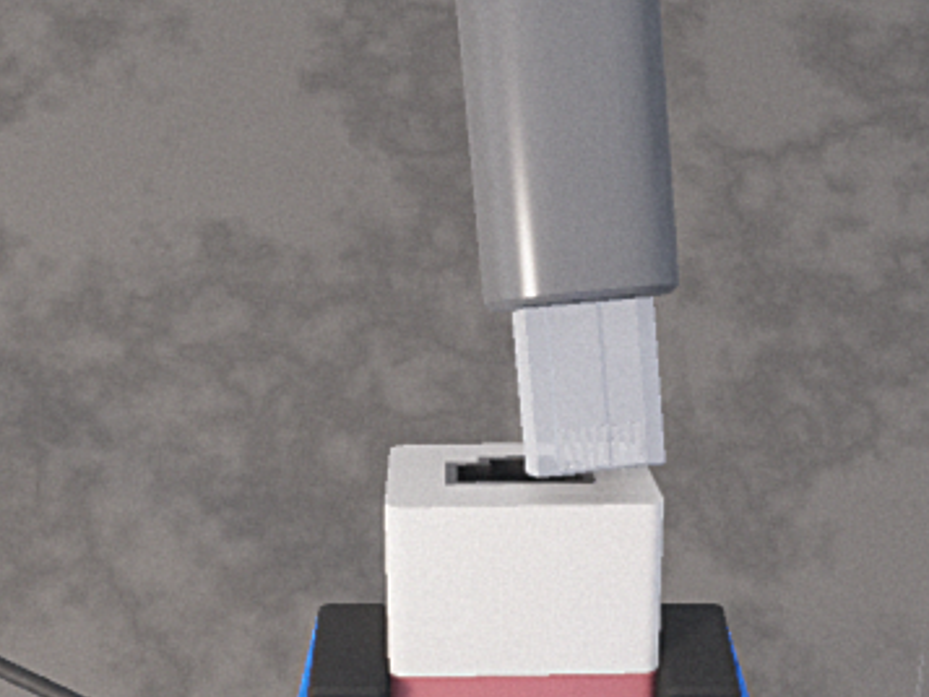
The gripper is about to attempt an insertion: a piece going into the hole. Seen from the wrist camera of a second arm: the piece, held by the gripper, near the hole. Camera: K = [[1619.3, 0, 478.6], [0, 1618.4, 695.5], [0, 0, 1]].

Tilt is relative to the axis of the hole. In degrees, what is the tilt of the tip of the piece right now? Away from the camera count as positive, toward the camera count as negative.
-11°
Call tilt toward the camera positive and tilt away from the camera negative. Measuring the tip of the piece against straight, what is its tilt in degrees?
+11°
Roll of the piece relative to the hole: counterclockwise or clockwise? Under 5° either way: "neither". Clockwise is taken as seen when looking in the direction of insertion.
counterclockwise
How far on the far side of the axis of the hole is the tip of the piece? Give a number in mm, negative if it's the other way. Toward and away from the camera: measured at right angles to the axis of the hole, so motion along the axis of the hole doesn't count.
-6.0
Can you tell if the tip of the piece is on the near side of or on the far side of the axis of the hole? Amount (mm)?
6.0 mm to the near side
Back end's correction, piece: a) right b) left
a
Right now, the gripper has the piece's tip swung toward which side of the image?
Right
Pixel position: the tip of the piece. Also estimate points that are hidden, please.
(594, 469)
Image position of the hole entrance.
(518, 472)
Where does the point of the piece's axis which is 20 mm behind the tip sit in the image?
(576, 244)
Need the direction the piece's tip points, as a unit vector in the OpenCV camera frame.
[0.09, 0.98, 0.19]
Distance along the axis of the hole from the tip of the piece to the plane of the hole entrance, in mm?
1.8 mm
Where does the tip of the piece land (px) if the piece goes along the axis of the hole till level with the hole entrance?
(594, 488)
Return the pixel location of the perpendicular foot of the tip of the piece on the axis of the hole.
(518, 454)
